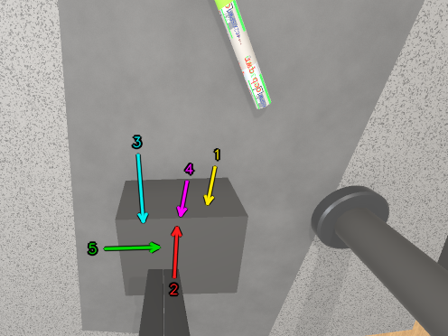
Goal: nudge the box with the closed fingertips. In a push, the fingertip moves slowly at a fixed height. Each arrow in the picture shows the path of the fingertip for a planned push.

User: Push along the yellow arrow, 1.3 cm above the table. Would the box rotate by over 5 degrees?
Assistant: Yes.
